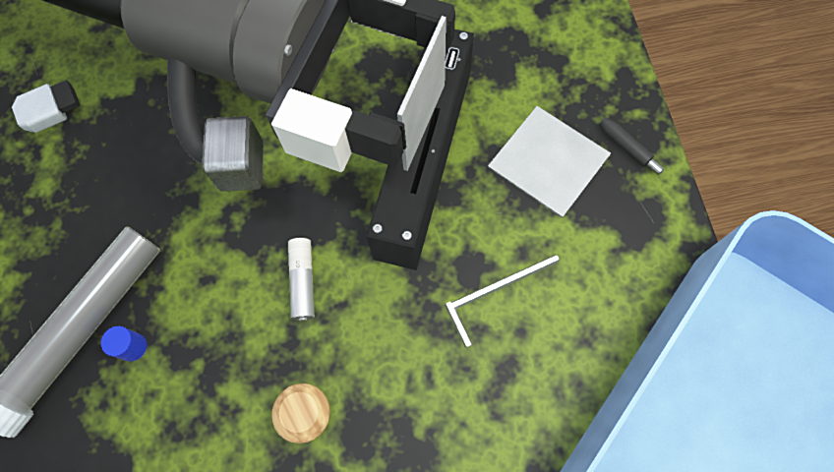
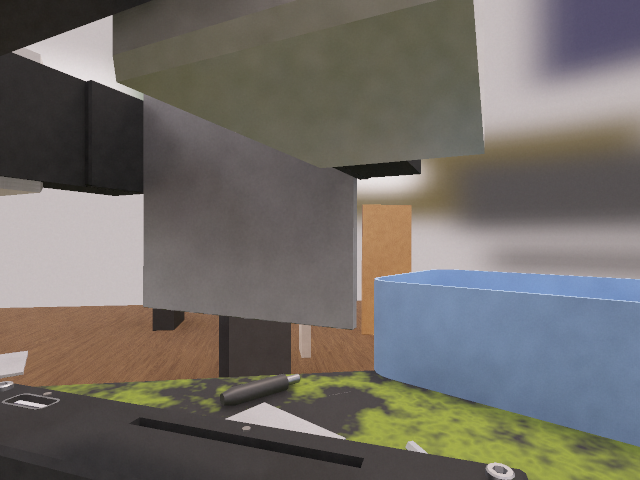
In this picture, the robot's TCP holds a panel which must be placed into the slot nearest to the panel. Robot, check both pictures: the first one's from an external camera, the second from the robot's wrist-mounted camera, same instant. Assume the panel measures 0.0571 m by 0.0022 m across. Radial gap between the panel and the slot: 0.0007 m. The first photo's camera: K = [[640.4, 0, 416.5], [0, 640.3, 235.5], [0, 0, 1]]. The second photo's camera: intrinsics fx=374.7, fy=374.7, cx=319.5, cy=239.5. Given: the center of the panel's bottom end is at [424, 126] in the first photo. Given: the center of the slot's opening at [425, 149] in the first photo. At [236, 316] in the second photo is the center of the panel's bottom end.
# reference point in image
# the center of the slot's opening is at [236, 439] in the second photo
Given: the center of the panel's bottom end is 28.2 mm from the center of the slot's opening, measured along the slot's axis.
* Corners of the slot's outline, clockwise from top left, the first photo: [434, 107], [440, 108], [416, 194], [410, 192]
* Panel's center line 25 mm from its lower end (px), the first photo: [423, 102]
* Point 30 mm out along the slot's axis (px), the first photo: [424, 124]
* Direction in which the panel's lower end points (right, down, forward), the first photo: [0.03, 0.33, 0.94]
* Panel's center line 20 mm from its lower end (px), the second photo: [236, 228]
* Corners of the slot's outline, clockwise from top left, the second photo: [128, 423], [139, 417], [364, 458], [360, 468]
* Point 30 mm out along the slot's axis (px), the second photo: [236, 308]
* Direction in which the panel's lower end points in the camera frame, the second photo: [0.00, 1.00, 0.00]
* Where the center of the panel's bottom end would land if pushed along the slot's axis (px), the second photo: [236, 439]
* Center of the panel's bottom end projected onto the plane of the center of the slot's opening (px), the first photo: [425, 149]
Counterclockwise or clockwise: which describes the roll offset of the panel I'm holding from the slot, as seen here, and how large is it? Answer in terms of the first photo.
Clockwise, 7°.
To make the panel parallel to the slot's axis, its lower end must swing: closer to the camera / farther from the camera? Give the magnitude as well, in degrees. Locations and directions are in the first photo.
0°
